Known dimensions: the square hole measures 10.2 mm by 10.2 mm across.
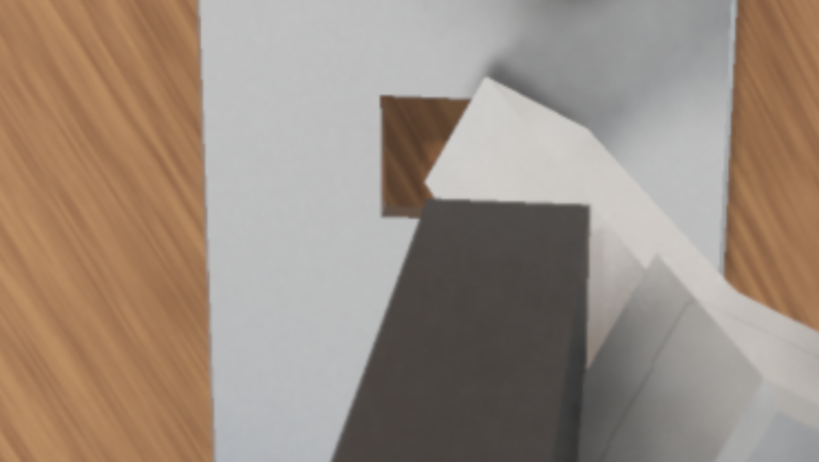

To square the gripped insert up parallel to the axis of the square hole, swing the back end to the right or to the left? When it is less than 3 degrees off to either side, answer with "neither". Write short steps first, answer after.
Tip at (506, 155)
50 mm back along its center line: (710, 418)
If it were straight, that would be at (430, 429)
The difference has a component of 264.5 px to the right
At about 17.35 px/mm, that's 264.5 / 17.35 = 15.2 mm
Its back end leans asin(15.2 / 50) = 18° that way, so its tip points to the left
So: Left
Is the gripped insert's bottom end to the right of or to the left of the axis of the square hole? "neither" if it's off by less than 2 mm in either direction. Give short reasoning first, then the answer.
Tip at (506, 155), square hole at (444, 159)
Gap along the axis ≈ 2.2 mm
Pushed straight in, it lands at (509, 146)
Its miss has a component of 57.6 px to the right
Scale that way ≈ 12.65 px/mm
Offset = 57.6 / 12.65 = 4.6 mm
So: Right
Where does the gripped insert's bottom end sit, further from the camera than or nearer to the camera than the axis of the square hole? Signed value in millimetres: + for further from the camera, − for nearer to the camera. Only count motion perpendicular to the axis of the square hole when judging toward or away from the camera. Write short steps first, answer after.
Tip at (506, 155), square hole at (444, 159)
Gap along the axis ≈ 2.2 mm
Pushed straight in, it lands at (509, 146)
Its miss has a component of 31.7 px nearer to the camera
Scale that way ≈ 11.93 px/mm
Offset = 31.7 / 11.93 = 2.7 mm
So: -2.7
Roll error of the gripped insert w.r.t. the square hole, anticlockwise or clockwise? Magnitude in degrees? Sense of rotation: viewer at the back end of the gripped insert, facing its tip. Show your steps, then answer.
Across its tip, its midline runs from (476, 207) to (537, 103)
Matched to the square hole, that would run from (506, 212) to (507, 96)
So it's rolled about 30° clockwise
So: Clockwise, 30 degrees
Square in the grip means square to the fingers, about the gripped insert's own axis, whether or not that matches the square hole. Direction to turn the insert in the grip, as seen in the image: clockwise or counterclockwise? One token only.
counterclockwise
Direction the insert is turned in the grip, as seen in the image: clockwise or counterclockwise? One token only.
clockwise
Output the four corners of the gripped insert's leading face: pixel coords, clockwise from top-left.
(485, 76), (587, 128), (527, 231), (425, 182)
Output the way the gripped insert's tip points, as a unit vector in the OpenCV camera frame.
[-0.31, -0.32, 0.90]
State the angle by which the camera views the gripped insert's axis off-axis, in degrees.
23 degrees
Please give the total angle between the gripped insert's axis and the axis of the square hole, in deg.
19 degrees
